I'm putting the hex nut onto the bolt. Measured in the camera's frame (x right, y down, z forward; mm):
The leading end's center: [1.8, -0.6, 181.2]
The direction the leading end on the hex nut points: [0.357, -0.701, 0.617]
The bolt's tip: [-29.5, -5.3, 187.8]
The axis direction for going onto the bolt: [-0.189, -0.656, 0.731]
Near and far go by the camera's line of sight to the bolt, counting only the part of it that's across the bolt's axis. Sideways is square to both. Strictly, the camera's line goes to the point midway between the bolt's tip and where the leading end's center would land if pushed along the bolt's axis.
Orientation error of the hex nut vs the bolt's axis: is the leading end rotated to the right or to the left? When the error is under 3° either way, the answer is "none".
Right

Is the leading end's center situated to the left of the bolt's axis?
No

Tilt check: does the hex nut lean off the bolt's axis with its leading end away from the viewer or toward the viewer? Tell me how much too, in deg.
Toward, 4°
